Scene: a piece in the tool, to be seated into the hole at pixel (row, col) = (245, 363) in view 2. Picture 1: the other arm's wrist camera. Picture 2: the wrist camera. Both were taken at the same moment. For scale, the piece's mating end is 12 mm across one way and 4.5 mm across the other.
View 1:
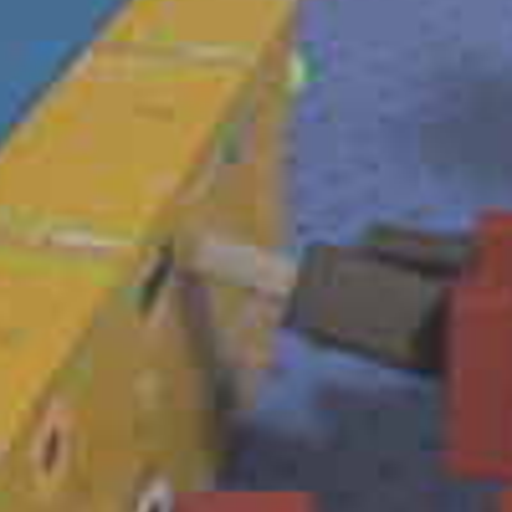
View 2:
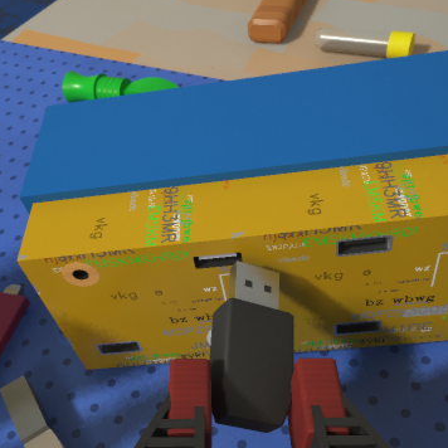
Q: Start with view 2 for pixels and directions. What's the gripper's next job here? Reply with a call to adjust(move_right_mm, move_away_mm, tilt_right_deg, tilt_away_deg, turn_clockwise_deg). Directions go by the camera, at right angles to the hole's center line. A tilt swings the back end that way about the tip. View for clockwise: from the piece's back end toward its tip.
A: adjust(27.4, 0.4, 6, -8, -33)
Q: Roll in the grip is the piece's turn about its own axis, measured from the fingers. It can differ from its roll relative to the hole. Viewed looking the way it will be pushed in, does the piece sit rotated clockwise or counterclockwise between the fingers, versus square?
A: clockwise
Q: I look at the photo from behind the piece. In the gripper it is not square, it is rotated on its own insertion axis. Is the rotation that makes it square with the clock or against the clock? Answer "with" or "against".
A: against
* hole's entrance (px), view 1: (235, 145)
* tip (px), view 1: (206, 254)
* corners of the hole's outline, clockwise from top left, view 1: (248, 108), (246, 144), (223, 183), (224, 146)
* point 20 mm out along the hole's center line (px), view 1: (394, 168)
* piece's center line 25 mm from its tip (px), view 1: (416, 327)
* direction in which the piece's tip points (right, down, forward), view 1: [-0.93, -0.31, 0.20]
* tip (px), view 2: (254, 270)
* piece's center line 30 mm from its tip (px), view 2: (250, 384)
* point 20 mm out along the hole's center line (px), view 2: (378, 311)
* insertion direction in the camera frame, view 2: [0.00, -0.78, 0.63]
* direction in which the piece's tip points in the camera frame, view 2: [0.07, -0.87, 0.50]
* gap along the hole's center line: 3 mm
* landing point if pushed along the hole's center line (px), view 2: (254, 260)
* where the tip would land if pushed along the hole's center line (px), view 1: (178, 250)
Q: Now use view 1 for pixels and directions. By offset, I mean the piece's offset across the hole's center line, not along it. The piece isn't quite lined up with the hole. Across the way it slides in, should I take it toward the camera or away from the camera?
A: away
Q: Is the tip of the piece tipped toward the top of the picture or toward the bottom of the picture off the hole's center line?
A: up
